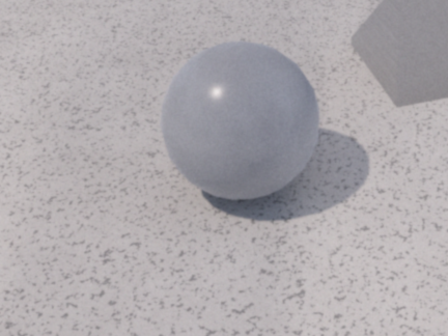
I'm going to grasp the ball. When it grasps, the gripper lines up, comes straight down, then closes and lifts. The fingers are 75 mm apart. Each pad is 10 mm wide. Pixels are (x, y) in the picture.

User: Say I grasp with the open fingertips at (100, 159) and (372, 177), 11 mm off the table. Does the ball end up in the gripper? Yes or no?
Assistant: Yes
